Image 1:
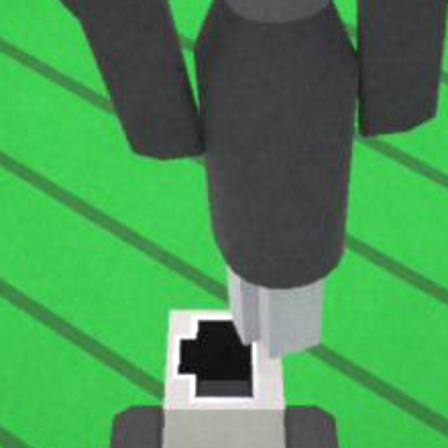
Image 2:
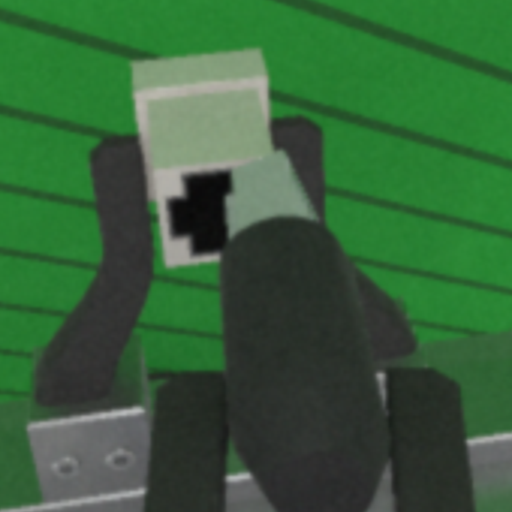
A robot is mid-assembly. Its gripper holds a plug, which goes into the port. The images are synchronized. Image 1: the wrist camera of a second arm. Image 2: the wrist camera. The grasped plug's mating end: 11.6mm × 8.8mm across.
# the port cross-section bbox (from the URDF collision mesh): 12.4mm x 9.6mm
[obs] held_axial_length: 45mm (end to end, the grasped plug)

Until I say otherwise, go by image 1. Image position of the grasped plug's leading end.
(277, 319)
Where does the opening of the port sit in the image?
(224, 357)
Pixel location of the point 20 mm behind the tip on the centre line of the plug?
(276, 204)
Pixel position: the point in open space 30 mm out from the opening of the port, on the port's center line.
(224, 181)
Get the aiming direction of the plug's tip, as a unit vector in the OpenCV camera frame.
[0.06, 0.68, 0.73]
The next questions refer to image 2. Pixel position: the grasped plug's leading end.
(275, 194)
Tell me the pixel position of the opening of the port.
(218, 212)
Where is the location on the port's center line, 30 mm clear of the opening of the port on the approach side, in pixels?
(249, 390)
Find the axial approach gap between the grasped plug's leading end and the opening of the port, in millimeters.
2.8
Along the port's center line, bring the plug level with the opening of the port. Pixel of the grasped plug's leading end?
(272, 180)
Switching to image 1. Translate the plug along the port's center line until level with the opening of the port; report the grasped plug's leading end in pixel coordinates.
(276, 332)
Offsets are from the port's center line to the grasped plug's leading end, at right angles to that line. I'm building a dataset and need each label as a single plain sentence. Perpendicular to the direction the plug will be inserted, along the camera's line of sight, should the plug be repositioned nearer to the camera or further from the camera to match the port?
It should be repositioned nearer to the camera.
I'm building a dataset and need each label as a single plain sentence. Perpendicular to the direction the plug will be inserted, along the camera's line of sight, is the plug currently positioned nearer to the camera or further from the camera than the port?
It is positioned further from the camera.
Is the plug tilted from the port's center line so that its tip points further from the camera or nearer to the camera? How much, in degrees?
1° nearer
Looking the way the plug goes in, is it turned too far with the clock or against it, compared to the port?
Against it
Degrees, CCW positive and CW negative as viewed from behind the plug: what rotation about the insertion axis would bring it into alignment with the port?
-20°
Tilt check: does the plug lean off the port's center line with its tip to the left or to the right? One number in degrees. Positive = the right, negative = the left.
3
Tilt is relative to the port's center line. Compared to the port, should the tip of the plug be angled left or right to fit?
Left.
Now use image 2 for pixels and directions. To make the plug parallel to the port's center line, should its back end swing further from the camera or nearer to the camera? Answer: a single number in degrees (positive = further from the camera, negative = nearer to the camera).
1
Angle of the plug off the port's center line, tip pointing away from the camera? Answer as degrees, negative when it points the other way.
1
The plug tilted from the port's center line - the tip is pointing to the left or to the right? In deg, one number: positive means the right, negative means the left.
3
